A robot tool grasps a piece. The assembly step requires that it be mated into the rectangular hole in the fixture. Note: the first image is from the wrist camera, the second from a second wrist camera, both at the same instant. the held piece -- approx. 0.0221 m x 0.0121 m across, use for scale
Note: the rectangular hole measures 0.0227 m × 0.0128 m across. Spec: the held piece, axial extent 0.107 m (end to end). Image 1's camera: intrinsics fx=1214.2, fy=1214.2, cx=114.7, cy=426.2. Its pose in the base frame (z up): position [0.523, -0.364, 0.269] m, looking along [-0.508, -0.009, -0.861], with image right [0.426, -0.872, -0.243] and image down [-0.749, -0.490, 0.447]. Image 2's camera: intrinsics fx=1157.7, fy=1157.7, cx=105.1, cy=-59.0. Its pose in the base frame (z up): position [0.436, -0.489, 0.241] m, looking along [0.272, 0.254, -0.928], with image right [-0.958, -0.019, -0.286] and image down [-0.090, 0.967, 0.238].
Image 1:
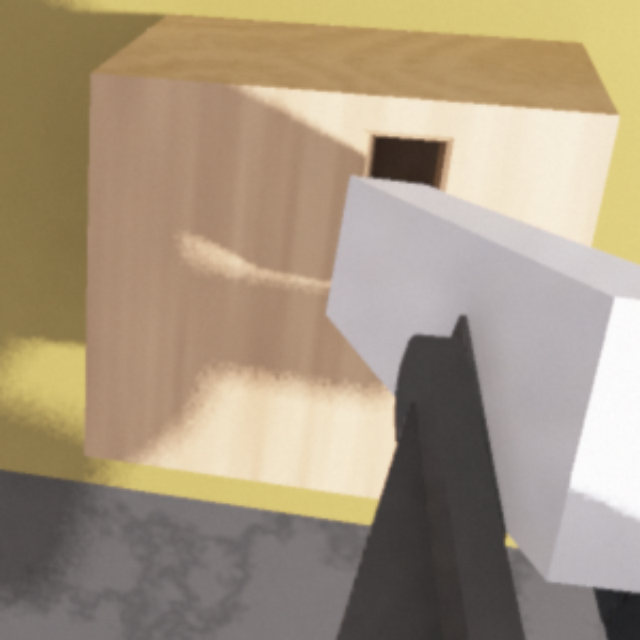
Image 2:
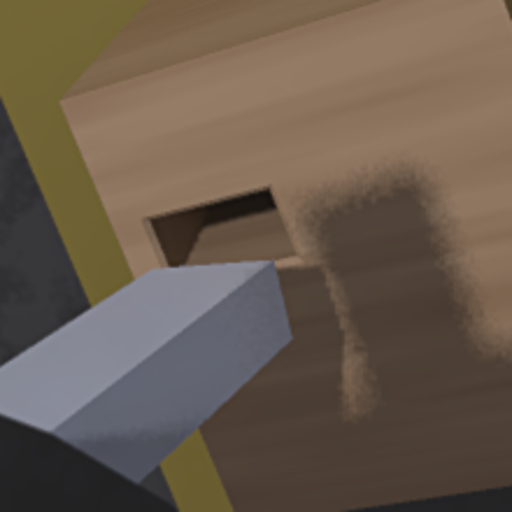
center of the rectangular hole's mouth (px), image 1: (398, 205)
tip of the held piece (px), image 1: (375, 250)
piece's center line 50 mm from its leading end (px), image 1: (458, 310)
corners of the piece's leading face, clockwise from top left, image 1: (350, 175), (427, 185), (400, 323), (325, 314)
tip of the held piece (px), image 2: (220, 302)
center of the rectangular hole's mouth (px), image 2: (220, 240)
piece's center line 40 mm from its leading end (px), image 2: (79, 411)
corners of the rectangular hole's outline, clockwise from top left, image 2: (147, 222), (268, 191), (296, 258), (174, 287)
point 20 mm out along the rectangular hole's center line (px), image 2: (195, 301)
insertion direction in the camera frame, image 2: [0.29, -0.24, 0.93]
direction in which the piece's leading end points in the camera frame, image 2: [0.53, -0.08, 0.84]
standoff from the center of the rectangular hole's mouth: 17.1 mm
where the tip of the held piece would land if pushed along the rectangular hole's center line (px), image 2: (239, 250)
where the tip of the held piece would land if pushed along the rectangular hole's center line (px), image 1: (381, 218)

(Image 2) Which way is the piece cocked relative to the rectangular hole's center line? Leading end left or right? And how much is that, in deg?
right, 17 degrees

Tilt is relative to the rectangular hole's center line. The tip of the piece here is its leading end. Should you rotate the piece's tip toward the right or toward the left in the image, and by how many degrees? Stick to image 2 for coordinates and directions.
Toward the left, 17°

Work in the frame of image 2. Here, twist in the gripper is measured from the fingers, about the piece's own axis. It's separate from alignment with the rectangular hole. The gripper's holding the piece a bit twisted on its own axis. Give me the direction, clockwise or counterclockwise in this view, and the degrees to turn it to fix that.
Counterclockwise, 2°

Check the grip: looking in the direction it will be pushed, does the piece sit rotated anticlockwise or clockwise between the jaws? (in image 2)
It sits rotated clockwise between the jaws.

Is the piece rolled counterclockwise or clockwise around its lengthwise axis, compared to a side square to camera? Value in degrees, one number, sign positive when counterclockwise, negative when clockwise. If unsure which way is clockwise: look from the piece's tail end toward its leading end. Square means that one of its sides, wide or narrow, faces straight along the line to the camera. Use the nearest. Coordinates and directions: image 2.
-28

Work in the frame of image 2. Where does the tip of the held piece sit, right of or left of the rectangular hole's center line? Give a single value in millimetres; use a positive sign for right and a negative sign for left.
3.5

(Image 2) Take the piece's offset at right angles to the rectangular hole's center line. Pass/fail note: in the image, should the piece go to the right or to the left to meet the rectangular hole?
To the left

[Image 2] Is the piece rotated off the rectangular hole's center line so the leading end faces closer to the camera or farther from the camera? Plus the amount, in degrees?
farther, 2 degrees

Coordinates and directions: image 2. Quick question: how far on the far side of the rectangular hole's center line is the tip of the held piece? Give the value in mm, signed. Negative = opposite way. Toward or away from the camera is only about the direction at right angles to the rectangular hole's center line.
0.3

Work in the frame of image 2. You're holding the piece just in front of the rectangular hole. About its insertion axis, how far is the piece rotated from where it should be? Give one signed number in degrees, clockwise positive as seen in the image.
+4°

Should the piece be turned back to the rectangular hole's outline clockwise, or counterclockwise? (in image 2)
counterclockwise
